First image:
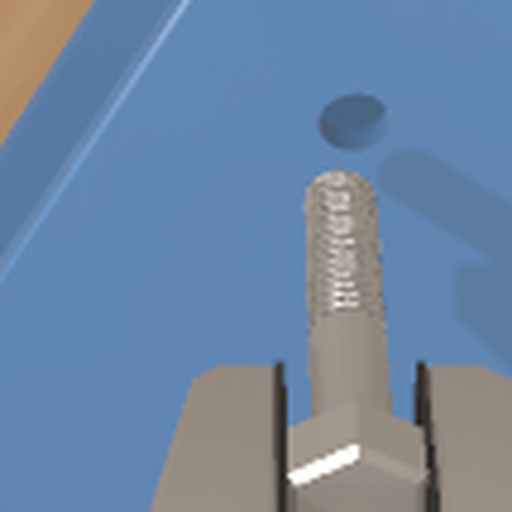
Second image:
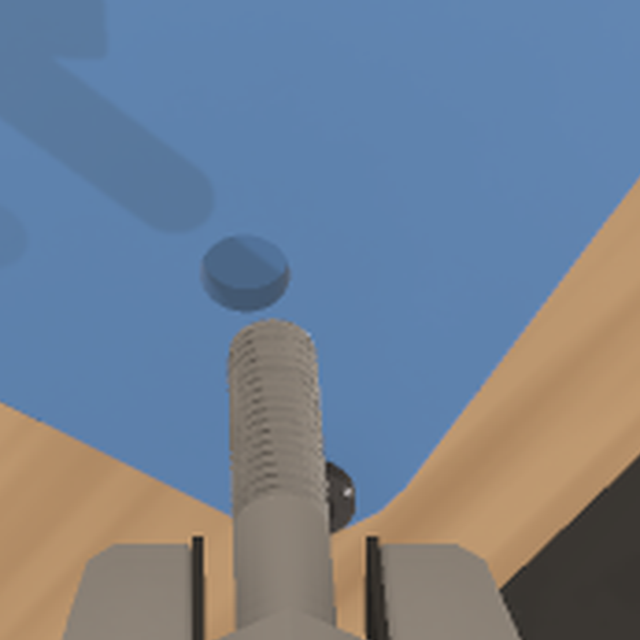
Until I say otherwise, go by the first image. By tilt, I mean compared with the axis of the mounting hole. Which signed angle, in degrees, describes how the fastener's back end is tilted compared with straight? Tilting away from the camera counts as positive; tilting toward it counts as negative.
-4°
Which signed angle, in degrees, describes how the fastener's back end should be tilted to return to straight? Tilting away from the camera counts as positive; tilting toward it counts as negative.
+4°
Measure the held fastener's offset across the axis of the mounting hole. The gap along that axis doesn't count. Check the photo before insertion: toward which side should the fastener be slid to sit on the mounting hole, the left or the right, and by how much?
The right, 2.0 mm
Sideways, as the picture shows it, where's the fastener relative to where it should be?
Too far left
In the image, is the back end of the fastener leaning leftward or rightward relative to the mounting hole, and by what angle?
Leftward, 2°
